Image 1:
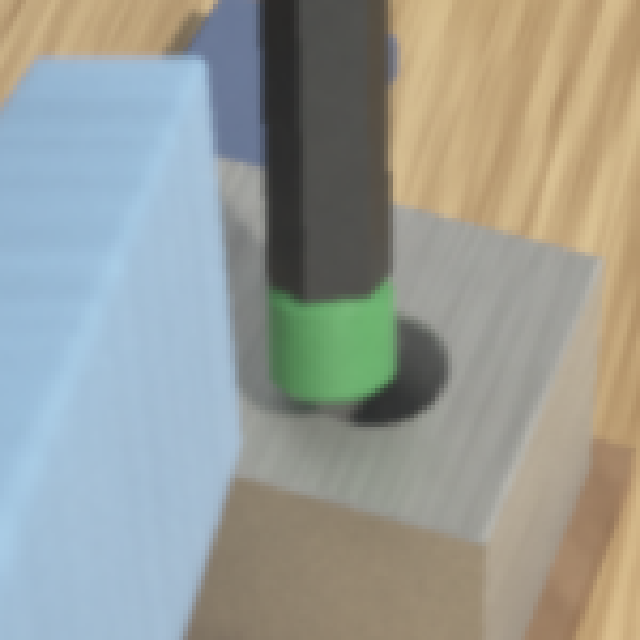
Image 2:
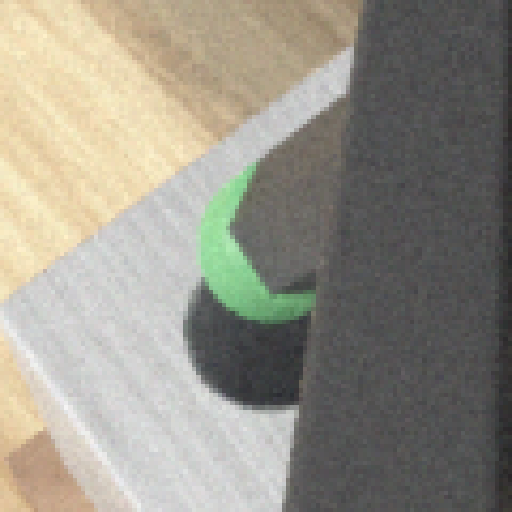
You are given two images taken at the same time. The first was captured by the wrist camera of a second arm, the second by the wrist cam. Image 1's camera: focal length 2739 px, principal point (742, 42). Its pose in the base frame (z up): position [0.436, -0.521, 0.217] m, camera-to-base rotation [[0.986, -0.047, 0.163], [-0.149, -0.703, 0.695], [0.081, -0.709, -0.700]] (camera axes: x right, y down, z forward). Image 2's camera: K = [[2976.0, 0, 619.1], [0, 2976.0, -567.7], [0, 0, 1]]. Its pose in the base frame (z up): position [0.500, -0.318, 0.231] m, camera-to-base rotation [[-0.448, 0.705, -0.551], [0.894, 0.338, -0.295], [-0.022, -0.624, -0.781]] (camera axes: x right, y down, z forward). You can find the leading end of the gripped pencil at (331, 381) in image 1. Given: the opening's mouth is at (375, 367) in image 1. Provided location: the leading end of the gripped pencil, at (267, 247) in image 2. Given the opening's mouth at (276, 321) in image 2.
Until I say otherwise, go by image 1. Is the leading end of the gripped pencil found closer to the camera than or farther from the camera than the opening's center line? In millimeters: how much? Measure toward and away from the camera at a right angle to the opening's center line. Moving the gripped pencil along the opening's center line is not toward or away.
3 mm closer

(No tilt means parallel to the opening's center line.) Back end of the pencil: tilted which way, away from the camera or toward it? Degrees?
Away from the camera, 26°

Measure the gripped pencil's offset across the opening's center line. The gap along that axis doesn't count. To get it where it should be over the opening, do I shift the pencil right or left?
right

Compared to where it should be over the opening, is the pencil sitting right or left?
left

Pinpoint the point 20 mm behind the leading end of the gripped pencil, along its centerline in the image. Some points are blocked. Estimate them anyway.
(327, 152)

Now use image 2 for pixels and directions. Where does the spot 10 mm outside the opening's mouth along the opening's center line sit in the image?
(259, 261)

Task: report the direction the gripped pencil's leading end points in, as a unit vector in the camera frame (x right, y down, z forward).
[-0.36, 0.40, 0.84]

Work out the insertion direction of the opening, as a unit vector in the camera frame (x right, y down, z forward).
[0.02, 0.62, 0.78]

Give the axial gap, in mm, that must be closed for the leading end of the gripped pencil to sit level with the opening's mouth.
2 mm

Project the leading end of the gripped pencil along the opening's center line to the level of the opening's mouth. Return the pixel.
(270, 258)

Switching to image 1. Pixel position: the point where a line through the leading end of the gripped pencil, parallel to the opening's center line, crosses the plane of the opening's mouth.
(332, 395)

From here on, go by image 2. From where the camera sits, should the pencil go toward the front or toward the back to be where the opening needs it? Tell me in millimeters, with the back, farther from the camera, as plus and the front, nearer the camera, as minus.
-4 mm
